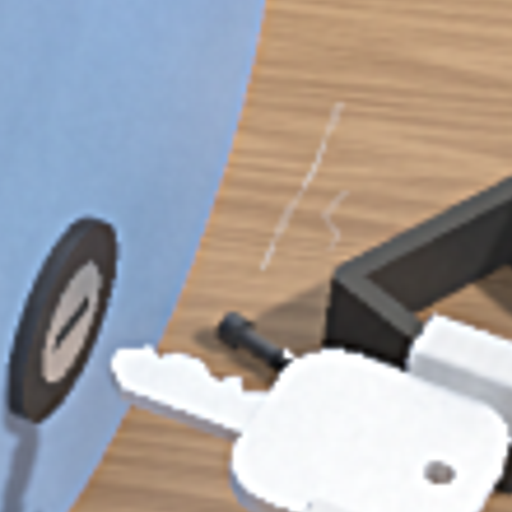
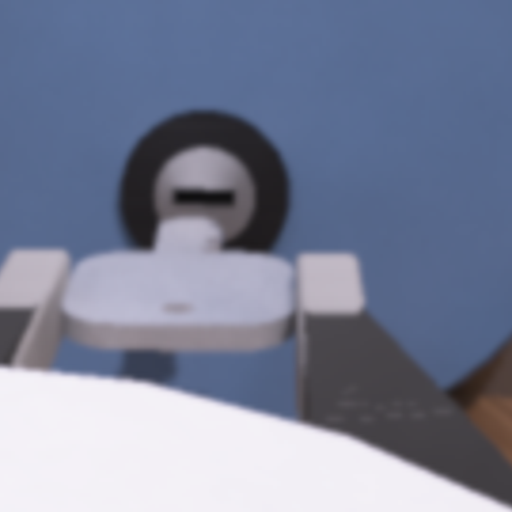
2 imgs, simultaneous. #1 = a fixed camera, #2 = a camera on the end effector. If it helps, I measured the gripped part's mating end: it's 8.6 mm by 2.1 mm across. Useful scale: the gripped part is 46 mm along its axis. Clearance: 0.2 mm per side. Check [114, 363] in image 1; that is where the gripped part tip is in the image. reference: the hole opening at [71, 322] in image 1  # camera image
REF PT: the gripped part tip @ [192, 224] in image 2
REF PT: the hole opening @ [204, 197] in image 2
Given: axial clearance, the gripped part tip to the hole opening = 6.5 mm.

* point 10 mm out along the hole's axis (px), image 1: [148, 351]
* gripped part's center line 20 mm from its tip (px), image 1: [272, 421]
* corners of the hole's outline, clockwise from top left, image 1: [89, 292], [87, 308], [53, 353], [54, 337]
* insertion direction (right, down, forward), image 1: [-0.89, -0.33, 0.30]
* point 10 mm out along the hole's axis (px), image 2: [201, 215]
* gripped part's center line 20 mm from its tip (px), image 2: [186, 267]
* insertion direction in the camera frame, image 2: [0.02, -0.30, 0.95]
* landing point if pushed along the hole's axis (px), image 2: [194, 212]
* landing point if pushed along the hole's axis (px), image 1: [64, 344]
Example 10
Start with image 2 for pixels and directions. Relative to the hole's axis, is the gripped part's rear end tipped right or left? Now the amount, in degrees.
1° right
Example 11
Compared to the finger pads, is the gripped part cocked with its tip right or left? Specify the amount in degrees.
1° left
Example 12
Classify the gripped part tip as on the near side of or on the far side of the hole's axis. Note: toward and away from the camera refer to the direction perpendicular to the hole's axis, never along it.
far side
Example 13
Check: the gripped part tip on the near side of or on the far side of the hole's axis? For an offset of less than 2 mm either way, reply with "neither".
far side
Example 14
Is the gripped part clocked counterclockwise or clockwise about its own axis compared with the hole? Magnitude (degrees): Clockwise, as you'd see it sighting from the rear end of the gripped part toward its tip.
0°
